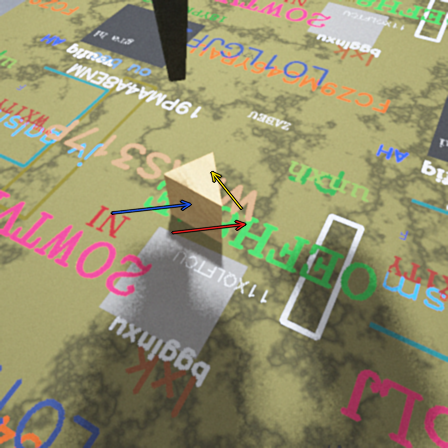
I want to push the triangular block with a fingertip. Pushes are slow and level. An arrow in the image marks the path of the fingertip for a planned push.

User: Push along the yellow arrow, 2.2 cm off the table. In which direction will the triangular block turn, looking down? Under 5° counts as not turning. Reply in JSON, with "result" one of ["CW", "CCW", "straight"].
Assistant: {"result": "CCW"}

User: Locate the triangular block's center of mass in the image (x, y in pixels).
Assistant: (200, 197)
